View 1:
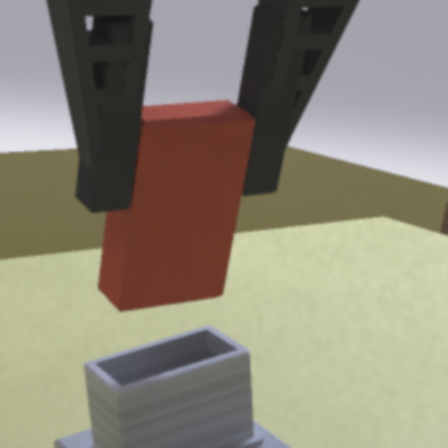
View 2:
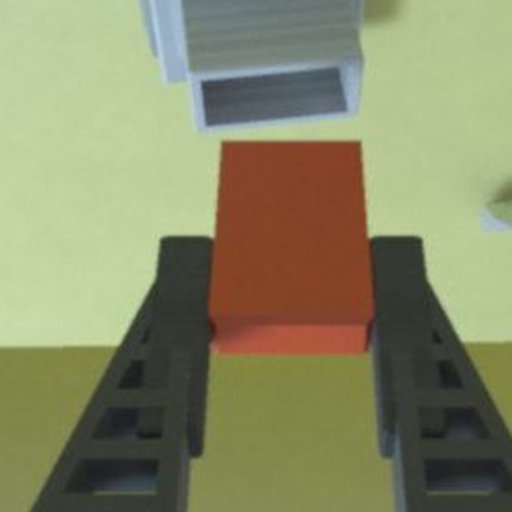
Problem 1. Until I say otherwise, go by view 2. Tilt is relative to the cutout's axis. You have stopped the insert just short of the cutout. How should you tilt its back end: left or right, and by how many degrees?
Right, 7°

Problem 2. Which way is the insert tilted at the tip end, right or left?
Right

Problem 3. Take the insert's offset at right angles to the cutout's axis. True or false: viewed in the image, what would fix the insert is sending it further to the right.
False

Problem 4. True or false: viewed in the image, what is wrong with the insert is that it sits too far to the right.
True

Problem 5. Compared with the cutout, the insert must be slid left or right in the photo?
Left

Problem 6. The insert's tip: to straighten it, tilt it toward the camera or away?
Toward, by 11°.

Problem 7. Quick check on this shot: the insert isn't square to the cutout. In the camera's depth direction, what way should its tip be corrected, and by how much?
Toward the camera, 11°

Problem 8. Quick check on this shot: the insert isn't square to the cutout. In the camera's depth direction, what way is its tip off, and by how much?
Away from the camera, 11°
